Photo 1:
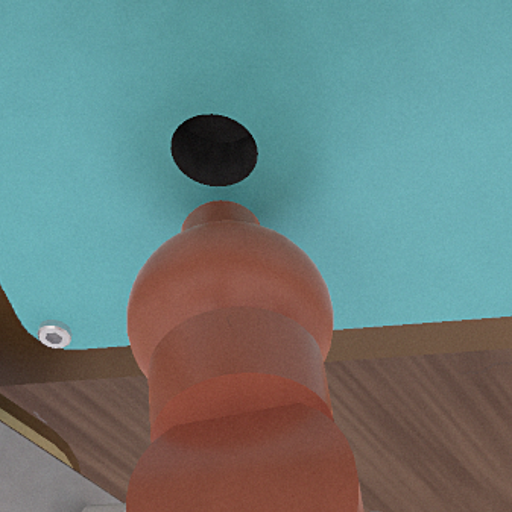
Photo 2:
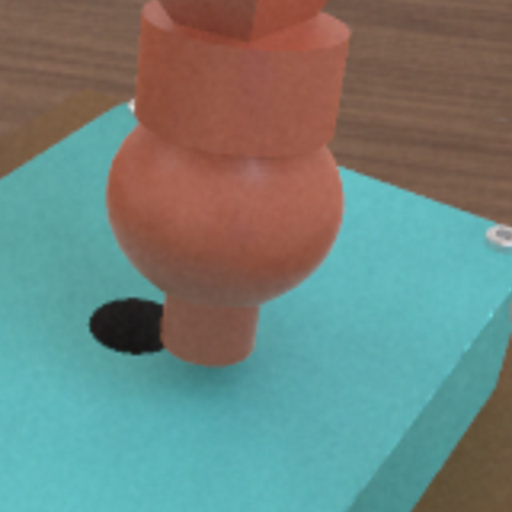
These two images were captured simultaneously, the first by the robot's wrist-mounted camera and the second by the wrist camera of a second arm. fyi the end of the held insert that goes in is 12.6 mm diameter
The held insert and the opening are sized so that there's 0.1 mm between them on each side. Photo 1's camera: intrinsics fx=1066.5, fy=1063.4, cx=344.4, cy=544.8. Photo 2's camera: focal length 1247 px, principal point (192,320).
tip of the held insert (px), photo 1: (221,232)
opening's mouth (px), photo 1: (214,151)
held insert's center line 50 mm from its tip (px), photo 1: (248,477)
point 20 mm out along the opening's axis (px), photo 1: (205,246)
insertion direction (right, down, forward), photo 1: [0.00, -0.85, 0.52]
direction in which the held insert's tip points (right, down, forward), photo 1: [-0.14, -0.80, 0.58]
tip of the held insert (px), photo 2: (207,343)
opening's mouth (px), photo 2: (135,325)
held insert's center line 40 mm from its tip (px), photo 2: (242,48)
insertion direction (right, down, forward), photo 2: [-0.07, 0.79, 0.60]
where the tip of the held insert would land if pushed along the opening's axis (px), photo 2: (205,364)
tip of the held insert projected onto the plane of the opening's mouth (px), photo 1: (222,217)

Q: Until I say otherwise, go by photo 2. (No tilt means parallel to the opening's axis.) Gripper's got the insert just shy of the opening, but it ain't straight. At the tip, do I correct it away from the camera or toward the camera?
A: Away

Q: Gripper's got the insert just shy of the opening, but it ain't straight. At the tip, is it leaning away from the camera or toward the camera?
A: Toward

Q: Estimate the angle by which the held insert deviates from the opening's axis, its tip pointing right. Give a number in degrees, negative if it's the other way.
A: -1

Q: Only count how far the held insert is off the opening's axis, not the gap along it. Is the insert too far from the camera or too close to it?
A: Too close to the camera, by 7.3 mm.

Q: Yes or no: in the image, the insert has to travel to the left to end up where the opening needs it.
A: Yes

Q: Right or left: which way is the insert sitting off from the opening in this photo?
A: right

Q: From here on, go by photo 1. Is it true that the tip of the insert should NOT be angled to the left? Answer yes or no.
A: yes

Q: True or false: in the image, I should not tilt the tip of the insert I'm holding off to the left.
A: True

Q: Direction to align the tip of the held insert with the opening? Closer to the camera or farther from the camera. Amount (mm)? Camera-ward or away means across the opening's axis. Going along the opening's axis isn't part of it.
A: closer, 12.2 mm

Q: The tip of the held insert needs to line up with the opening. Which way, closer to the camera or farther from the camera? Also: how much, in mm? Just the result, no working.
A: closer, 12.2 mm
